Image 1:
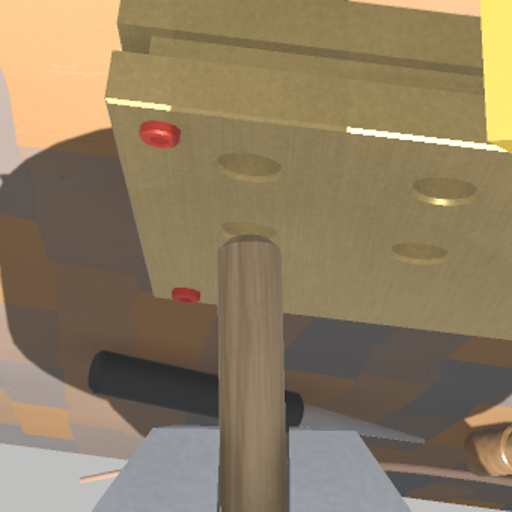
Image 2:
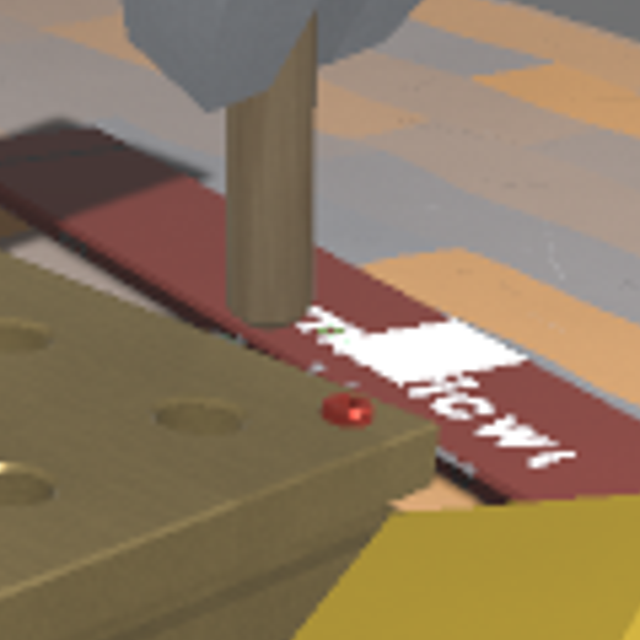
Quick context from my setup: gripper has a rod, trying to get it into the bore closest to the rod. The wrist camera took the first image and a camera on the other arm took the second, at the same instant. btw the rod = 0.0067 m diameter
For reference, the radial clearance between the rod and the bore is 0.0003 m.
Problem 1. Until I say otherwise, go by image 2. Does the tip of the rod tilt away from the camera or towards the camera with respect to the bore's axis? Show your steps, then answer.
Tip at x=269, y=317
10 mm back along its center line: x=270, y=198
If it were straight, that would be at x=282, y=194
The difference has a component of 4.3 px towards the camera
At about 4.12 px/mm, that's 4.3 / 4.12 = 1.0 mm
Its rear end leans asin(1.0 / 10) = 6° that way, so its tip points away from the camera
So: Away
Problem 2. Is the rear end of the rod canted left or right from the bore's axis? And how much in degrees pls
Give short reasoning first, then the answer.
Tip at x=269, y=317
10 mm back along its center line: x=270, y=198
If it were straight, that would be at x=282, y=194
The difference has a component of 12.0 px left
At about 13.14 px/mm, that's 12.0 / 13.14 = 0.9 mm
Its rear end leans asin(0.9 / 10) = 5° that way, so its tip points right
So: Left, 5°
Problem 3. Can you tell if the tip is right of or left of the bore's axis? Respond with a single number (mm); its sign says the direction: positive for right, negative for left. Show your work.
Tip at x=269, y=317, bore at x=199, y=415
Gap along the axis ≈ 11.1 mm
Pushed straight in, it lands at x=255, y=447
Its miss has a component of 59.3 px right
Scale that way ≈ 12.41 px/mm
Offset = 59.3 / 12.41 = 4.8 mm
So: 4.8
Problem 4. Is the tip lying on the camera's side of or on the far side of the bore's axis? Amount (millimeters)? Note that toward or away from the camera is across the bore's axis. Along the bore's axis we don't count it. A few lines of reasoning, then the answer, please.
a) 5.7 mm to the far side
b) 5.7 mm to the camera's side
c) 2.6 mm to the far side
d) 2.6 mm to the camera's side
Image 2: tip at x=269, y=317, bore at x=199, y=415
Image 1: tip at x=249, y=241, bore at x=249, y=168
Let g be the gap along the axis, d the offset away from image 2's camera, and s the offset to the right in image 2
s ≈ 4.8 mm
In image 2 it looks 8.1 mm out along the axis: 0.92 g + 0.38 d = 8.1
In image 1 it looks 1.0 mm across the axis (right is positive): -0.74 d - 0.67 s = 1.0
Solving: g = 11.2 mm, d = -5.7 mm
So: b
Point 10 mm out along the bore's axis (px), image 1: x=237, y=251
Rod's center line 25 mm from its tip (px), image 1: x=253, y=477
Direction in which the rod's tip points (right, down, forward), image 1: [-0.03, -0.97, 0.23]
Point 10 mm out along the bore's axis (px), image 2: x=210, y=299
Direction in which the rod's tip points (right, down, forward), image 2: [0.04, 0.84, 0.54]
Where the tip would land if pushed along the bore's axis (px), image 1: x=261, y=143
